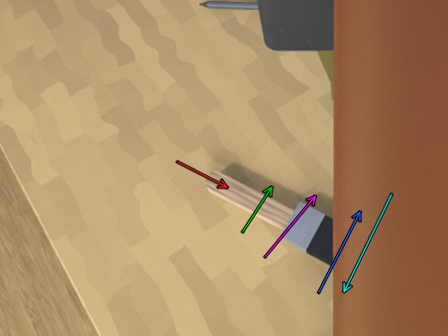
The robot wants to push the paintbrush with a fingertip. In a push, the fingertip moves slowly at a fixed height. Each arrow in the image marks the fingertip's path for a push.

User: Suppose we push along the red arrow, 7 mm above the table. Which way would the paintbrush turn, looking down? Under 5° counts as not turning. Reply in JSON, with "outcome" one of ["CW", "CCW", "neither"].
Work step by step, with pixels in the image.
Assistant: The push goes from [177, 161] to [226, 187].
In the image, it goes mostly right.
The center of mass is at [292, 221].
The push's line passes through the center of mass.
Pushing right, through the center of mass, slides it with almost no turn.
Answer: {"outcome": "neither"}
